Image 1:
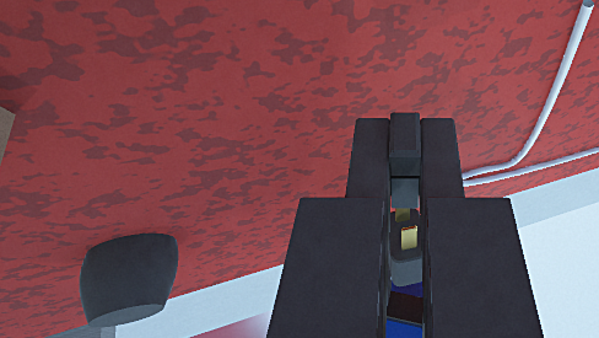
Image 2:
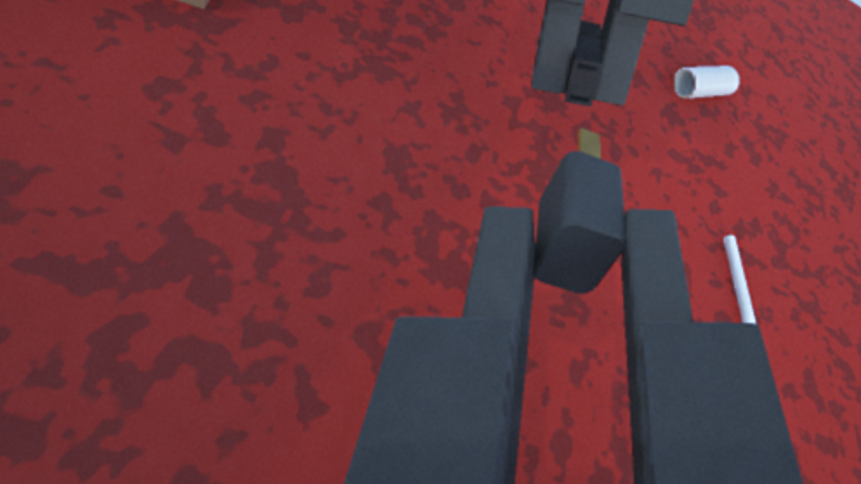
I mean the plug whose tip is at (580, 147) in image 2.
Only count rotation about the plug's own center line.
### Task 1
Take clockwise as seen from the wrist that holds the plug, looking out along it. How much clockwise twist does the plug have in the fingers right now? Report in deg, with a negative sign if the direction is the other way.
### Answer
24

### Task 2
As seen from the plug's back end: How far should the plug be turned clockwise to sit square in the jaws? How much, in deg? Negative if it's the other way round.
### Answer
-24

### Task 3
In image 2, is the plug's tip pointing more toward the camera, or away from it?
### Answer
Away

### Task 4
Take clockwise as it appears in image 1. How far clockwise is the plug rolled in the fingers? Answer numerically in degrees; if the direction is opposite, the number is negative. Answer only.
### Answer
-24
